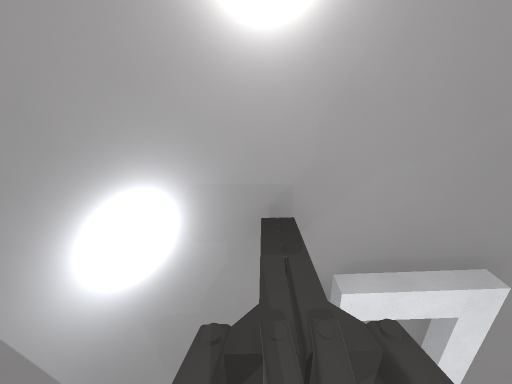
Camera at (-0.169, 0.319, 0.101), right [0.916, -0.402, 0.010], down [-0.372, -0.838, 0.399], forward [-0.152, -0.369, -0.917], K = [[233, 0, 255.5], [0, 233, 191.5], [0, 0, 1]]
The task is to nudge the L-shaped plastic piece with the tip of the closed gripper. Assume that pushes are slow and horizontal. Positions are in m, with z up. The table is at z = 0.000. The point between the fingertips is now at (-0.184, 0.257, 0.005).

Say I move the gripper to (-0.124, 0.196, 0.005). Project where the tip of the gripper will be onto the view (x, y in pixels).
(423, 281)

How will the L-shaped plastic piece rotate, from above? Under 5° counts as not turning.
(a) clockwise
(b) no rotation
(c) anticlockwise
b
